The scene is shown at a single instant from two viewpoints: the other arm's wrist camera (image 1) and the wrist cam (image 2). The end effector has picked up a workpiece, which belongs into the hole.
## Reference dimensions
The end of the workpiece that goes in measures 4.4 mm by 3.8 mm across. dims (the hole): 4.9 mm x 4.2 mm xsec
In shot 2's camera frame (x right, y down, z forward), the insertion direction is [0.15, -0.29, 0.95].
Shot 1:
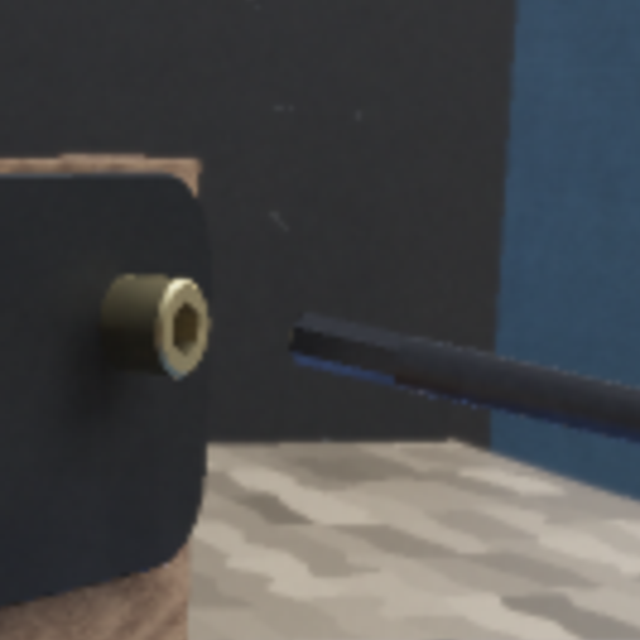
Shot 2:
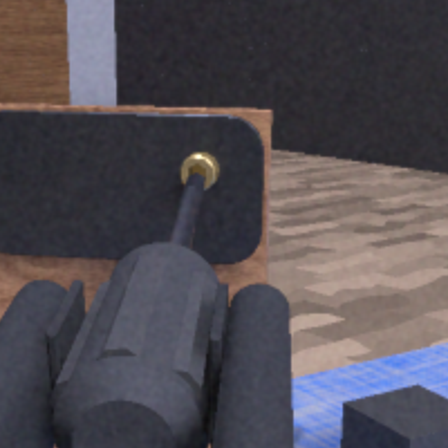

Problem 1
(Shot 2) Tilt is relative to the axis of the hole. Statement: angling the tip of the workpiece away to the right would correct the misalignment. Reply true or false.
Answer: true
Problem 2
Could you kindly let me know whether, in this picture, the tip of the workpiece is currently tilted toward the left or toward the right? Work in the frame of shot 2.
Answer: The tip is tilted toward the left.
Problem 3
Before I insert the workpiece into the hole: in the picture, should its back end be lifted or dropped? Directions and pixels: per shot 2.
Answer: Lifted
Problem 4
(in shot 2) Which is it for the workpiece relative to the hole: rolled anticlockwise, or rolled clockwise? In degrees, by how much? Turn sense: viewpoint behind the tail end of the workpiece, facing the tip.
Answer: Can't tell exactly from this view: probably between 25.0 degrees clockwise and 3.0 degrees anticlockwise. A closer look or another angle would help.
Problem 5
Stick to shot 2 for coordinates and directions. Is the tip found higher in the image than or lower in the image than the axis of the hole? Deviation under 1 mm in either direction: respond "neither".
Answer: neither
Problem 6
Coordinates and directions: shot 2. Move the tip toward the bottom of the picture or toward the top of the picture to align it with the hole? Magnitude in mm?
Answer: 0 mm
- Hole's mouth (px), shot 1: (185, 328)
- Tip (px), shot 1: (298, 337)
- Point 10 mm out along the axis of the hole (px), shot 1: (284, 337)
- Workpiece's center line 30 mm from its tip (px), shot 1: (626, 413)
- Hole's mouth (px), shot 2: (197, 173)
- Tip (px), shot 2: (196, 181)
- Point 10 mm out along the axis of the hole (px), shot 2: (189, 180)
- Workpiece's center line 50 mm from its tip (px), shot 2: (172, 268)
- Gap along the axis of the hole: 10 mm
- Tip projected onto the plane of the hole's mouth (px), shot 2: (204, 174)
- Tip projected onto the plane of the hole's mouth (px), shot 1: (195, 328)
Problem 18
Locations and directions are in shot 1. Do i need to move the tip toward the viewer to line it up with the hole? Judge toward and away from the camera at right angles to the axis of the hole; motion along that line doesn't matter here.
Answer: Yes
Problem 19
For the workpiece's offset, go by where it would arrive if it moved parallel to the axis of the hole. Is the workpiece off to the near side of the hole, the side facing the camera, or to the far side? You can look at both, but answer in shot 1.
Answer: far
